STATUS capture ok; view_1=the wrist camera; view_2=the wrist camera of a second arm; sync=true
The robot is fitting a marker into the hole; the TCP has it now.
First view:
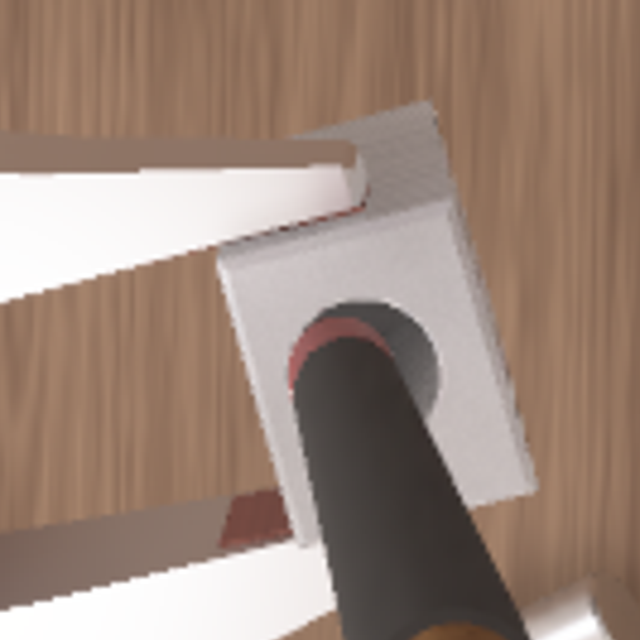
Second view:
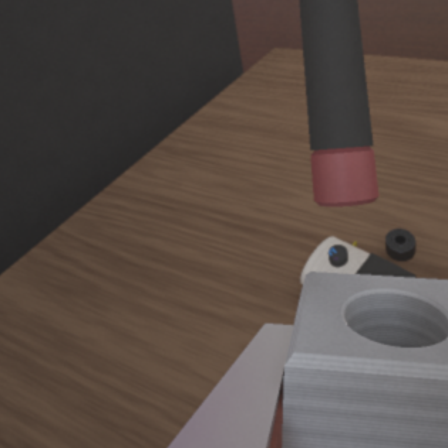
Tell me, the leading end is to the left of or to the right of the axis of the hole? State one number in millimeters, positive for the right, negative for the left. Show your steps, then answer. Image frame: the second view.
Leading end at [346, 202], hole at [396, 314]
Gap along the axis ≈ 23.2 mm
Pushed straight in, it lands at [344, 311]
Its miss has a component of 51.5 px to the left
Scale that way ≈ 4.67 px/mm
Offset = 51.5 / 4.67 = 11.0 mm
Answer: -11.0

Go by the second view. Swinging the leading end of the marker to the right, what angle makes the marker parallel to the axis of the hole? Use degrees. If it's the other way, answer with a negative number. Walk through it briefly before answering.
Leading end at [346, 202]
30 mm back along its center line: [334, 71]
If it were straight, that would be at [348, 68]
The difference has a component of 15.4 px to the left
At about 4.26 px/mm, that's 15.4 / 4.26 = 3.6 mm
Its rear end leans asin(3.6 / 30) = 7° that way, so its leading end points to the right
Answer: -7

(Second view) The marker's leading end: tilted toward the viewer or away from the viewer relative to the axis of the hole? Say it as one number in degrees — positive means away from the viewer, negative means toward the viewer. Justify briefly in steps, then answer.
If it were straight, the marker would be seen about 75° from end-on
It's seen about 83° from end-on
Its rear end leans 83 - 75 = 8° away from the viewer, so its leading end points toward the viewer
Answer: -8
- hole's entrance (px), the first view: [366, 376]
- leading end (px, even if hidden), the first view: [340, 371]
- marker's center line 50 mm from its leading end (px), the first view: [387, 506]
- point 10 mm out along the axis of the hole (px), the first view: [366, 406]
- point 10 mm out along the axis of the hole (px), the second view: [396, 266]
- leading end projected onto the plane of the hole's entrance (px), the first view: [341, 305]

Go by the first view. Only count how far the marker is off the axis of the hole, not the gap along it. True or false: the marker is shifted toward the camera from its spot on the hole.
True
